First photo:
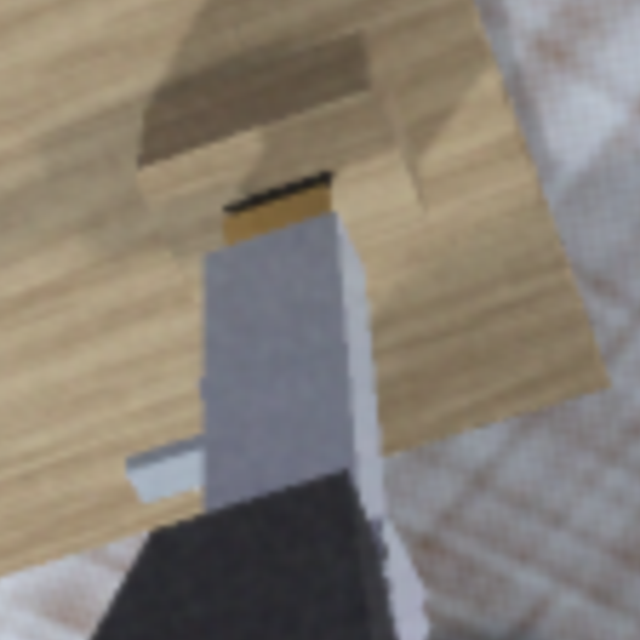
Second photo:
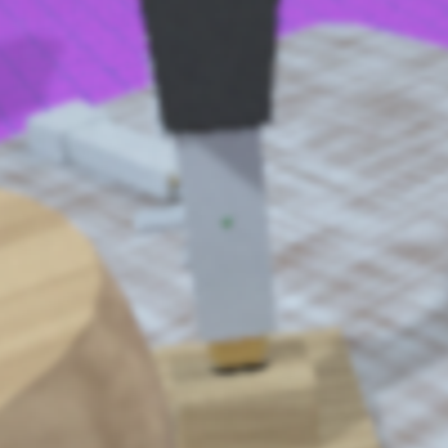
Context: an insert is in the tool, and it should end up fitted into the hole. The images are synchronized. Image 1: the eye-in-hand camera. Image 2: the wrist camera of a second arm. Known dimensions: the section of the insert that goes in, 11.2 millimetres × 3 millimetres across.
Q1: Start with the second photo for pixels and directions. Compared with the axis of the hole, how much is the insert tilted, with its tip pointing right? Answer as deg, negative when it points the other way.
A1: 1

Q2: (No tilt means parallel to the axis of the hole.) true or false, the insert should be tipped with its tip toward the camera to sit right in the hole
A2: true

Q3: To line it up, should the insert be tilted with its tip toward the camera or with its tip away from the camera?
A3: Tilt it 8° with its tip toward the camera.

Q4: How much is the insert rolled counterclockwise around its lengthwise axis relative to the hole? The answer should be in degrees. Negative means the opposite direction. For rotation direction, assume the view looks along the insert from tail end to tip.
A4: 1
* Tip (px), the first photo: (281,211)
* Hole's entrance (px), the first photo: (282,201)
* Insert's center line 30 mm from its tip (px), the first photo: (290,415)
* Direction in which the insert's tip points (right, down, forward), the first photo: [-0.04, -0.74, 0.67]
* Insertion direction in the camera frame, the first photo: [-0.02, -0.64, 0.77]
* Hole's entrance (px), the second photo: (241,369)
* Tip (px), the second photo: (239,359)
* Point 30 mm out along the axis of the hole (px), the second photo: (230,222)
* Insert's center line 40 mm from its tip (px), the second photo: (220,172)
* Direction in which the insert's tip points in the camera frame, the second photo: [0.09, 0.79, 0.61]
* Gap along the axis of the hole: 2.1 mm
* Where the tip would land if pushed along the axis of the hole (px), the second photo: (240,368)
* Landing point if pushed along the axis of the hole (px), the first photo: (280,200)

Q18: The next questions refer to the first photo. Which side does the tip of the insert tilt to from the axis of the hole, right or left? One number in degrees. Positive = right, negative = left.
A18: -1
